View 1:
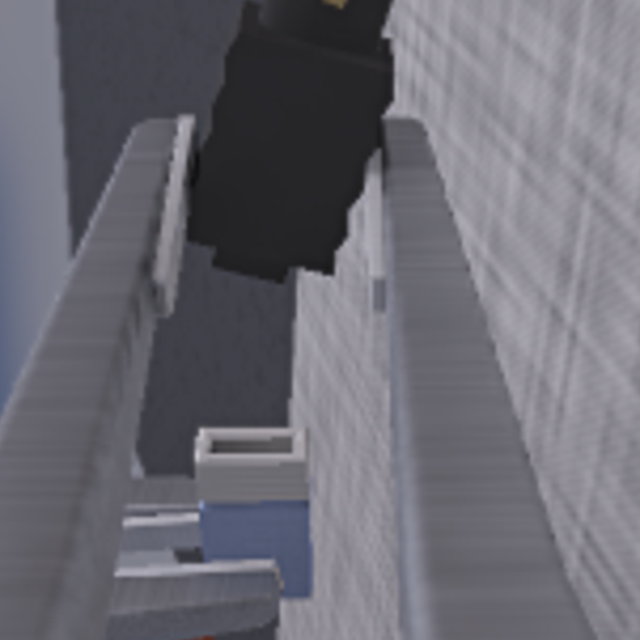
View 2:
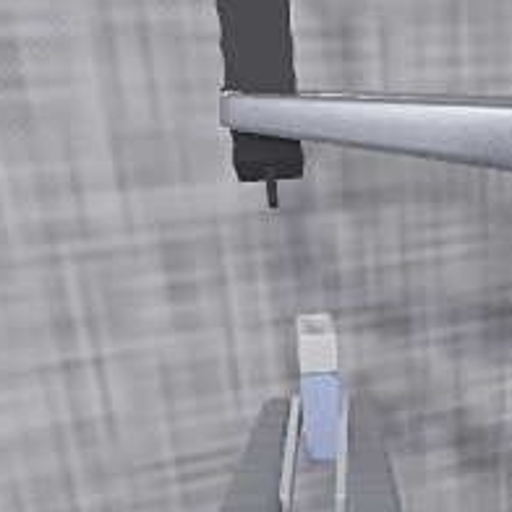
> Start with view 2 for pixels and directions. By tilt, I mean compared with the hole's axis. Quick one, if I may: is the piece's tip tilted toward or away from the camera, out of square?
Toward
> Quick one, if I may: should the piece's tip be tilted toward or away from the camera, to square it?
Away
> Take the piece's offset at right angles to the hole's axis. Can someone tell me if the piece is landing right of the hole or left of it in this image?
It's landing left of it.
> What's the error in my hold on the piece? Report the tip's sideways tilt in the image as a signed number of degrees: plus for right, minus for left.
2°
